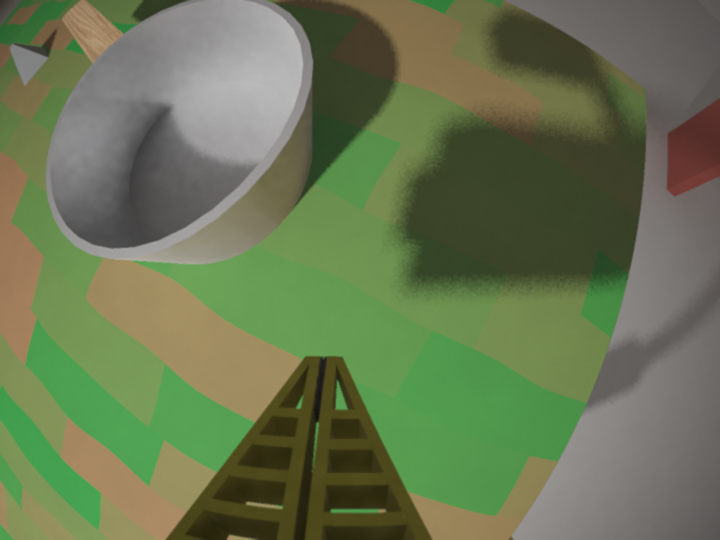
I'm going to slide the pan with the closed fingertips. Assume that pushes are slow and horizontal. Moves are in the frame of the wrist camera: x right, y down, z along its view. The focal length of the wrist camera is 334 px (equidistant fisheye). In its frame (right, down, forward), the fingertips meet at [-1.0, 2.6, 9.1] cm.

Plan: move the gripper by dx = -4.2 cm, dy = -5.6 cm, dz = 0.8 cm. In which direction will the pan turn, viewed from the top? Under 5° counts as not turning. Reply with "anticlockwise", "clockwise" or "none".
none

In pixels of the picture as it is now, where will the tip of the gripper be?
[201, 179]

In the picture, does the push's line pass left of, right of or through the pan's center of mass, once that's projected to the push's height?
Through it

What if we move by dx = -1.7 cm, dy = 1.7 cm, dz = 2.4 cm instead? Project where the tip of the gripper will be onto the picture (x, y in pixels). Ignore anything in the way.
[287, 388]

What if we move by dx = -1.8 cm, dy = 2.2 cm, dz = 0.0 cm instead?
[269, 427]

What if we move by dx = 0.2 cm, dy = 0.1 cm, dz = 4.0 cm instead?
[339, 337]
